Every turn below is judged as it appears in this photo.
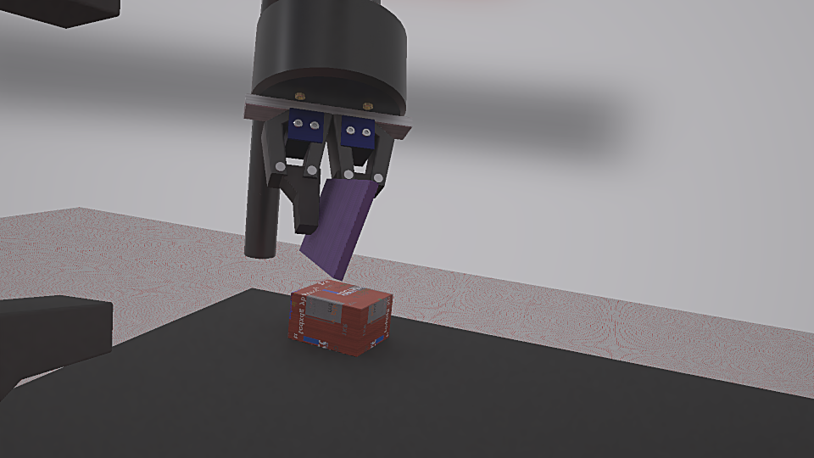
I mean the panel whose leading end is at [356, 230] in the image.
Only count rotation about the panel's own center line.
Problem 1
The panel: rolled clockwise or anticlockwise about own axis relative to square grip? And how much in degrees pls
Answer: clockwise, 15 degrees
